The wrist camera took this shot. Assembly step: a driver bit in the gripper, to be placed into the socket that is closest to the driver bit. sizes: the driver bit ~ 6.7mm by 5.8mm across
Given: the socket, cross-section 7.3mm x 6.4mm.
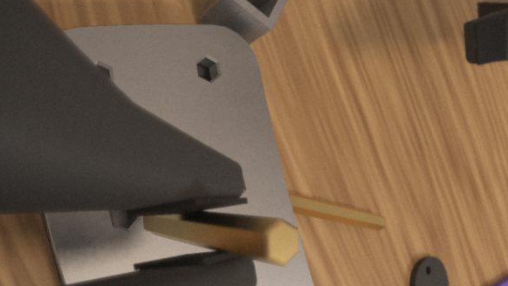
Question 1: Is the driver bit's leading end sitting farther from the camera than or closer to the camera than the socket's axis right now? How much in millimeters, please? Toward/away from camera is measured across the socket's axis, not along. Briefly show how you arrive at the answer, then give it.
Tip at x=154, y=220, socket at x=124, y=213
Gap along the axis ≈ 8.1 mm
Pushed straight in, it lands at x=143, y=223
Its miss has a component of 15.8 px farther from the camera
Scale that way ≈ 3.81 px/mm
Offset = 15.8 / 3.81 = 4.1 mm
So: Farther, 4.1 mm
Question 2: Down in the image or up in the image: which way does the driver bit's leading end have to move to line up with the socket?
Up
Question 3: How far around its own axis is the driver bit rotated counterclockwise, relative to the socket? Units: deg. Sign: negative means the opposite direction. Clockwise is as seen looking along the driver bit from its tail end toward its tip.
-9
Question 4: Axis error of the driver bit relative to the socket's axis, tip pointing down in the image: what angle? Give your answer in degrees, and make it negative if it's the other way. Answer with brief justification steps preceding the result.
Tip at x=154, y=220
30 mm back along its center line: x=216, y=231
If it were straight, that would be at x=211, y=206
The difference has a component of 25.8 px down in the image
At about 6.02 px/mm, that's 25.8 / 6.02 = 4.3 mm
Its tail end leans asin(4.3 / 30) = 8° that way, so its tip points up in the image
So: -8
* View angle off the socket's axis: 16°
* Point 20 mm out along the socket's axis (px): x=150, y=204
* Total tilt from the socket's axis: 8°
